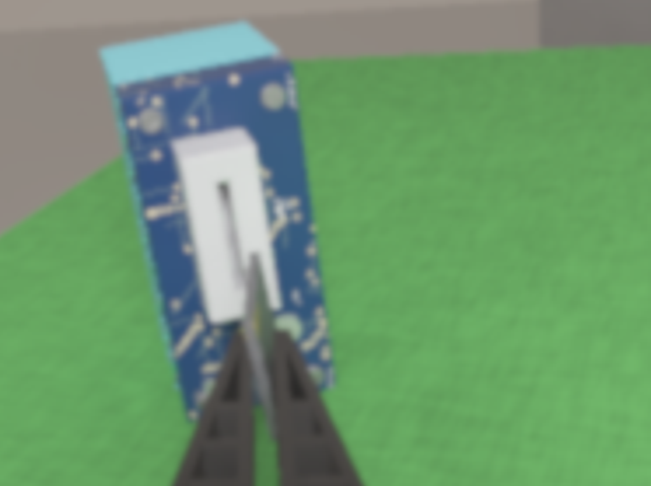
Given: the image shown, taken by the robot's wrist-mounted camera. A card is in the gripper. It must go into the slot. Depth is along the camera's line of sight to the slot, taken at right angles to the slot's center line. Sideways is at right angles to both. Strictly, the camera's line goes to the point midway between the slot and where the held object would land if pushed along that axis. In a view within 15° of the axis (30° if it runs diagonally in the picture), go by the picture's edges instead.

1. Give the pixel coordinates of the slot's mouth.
(232, 237)
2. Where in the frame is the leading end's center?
(266, 305)
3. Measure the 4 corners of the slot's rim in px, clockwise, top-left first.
(216, 183), (229, 181), (247, 288), (235, 291)
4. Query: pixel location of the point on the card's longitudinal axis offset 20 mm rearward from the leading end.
(264, 351)
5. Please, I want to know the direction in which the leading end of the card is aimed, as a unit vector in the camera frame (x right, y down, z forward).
[0.01, -0.43, 0.90]
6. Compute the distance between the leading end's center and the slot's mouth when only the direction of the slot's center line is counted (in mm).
14.9
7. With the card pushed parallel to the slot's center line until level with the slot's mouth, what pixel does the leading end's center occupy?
(252, 277)
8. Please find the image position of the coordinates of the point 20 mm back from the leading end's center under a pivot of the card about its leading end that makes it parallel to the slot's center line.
(289, 349)
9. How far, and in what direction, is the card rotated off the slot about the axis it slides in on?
4 degrees counterclockwise
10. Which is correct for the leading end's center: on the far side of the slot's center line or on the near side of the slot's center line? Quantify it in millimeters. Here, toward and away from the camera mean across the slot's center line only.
10.3 mm to the far side
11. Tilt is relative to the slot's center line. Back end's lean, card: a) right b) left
b
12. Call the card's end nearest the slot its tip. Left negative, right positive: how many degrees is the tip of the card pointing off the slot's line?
12°
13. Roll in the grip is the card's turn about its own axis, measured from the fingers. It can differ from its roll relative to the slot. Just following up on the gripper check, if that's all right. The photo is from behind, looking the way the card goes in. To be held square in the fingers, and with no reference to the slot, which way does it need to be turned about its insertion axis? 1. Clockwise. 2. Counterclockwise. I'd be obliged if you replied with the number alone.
1
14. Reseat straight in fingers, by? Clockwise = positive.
+11°
